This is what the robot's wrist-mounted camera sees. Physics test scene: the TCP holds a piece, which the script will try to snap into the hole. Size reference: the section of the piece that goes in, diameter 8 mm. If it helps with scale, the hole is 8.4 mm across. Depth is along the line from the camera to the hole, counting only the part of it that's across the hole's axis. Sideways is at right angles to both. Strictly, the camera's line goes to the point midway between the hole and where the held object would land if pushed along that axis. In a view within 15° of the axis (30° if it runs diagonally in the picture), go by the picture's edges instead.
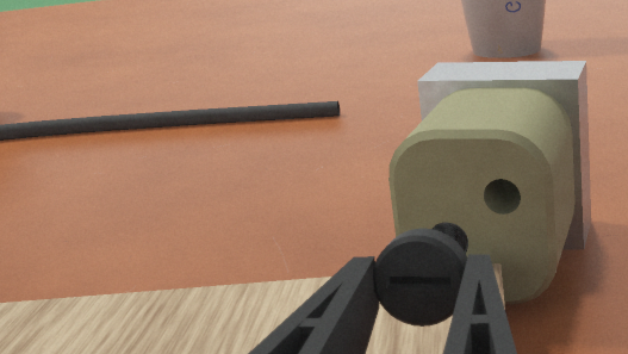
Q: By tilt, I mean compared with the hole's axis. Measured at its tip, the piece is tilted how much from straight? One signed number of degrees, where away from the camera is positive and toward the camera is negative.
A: +9.7°
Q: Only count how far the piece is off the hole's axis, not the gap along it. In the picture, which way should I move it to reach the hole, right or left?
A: right
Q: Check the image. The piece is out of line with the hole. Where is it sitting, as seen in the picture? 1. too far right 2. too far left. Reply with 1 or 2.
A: 2
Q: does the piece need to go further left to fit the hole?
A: no
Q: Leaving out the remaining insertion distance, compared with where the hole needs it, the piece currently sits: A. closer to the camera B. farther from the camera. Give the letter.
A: A
